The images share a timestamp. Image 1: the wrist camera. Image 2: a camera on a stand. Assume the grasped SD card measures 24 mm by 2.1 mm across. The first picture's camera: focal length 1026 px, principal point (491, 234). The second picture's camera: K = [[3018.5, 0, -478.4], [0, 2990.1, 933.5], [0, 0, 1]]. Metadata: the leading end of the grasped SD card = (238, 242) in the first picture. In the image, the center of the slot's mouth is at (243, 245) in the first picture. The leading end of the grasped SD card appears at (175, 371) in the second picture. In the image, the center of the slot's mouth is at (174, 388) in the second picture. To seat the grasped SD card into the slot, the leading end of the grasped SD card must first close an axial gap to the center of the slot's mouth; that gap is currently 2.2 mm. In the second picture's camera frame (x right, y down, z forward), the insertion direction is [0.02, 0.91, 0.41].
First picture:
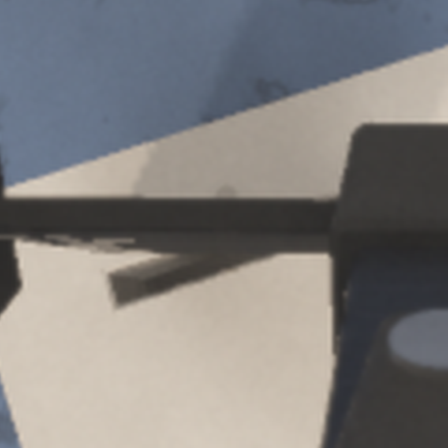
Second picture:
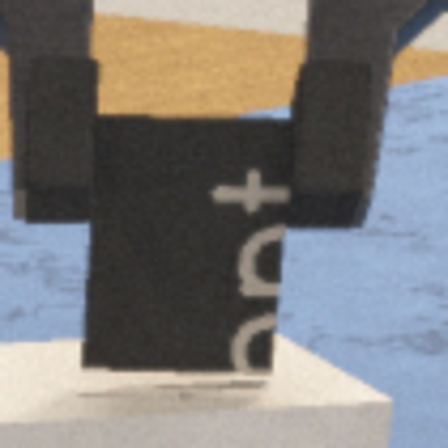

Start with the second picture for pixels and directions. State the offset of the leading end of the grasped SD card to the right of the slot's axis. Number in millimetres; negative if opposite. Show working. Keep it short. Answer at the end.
Leading end at (175, 371), slot at (174, 388)
Gap along the axis ≈ 2.2 mm
Pushed straight in, it lands at (174, 388)
Its miss has a component of 0.1 px to the right
Scale that way ≈ 7.96 px/mm
Offset = 0.1 / 7.96 = 0.0 mm
Answer: 0.0
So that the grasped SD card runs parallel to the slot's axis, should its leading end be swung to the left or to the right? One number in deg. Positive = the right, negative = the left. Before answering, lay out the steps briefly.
Leading end at (175, 371)
30 mm back along its center line: (194, 133)
If it were straight, that would be at (192, 134)
The difference has a component of 1.2 px to the right
At about 8.23 px/mm, that's 1.2 / 8.23 = 0.1 mm
Its tail end leans asin(0.1 / 30) = 0° that way
Answer: 0
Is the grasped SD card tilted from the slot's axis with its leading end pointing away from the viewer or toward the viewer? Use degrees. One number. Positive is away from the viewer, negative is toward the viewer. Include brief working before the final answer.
If it were straight, the grasped SD card would be seen about 77° from end-on
It's seen about 79° from end-on
Its tail end leans 79 - 77 = 2° away from the viewer, so its leading end points toward the viewer
Answer: -2
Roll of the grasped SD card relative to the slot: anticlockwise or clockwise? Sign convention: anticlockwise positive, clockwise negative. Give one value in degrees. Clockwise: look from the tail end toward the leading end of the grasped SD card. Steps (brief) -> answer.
Across its leading end, its midline runs from (80, 368) to (271, 374)
Matched to the slot, that would run from (85, 375) to (264, 368)
So it's rolled about 19° clockwise
Answer: -19
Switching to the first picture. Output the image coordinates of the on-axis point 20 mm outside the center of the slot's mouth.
(195, 220)
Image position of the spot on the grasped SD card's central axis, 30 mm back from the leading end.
(147, 216)
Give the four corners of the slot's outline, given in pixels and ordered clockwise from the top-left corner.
(105, 272), (366, 185), (377, 218), (116, 306)
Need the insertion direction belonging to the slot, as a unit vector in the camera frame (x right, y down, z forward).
[-0.06, 0.10, 0.99]
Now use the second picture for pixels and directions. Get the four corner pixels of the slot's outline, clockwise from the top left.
(75, 390), (263, 380), (273, 386), (83, 397)
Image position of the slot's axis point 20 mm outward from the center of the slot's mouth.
(185, 233)
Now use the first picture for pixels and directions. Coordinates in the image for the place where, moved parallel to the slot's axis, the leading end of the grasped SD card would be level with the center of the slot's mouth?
(243, 244)
